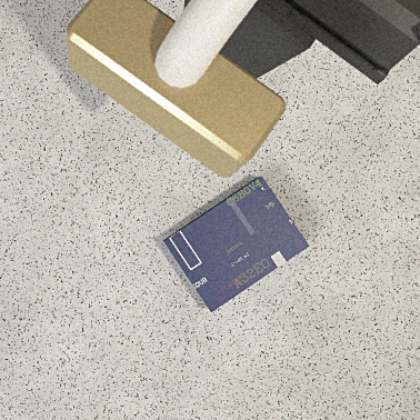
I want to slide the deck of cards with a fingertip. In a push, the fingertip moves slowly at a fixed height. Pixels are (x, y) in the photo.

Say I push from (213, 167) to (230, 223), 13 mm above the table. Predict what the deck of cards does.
It slides along with almost no turn.

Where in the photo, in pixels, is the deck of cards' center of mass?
(234, 243)

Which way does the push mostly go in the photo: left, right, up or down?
down
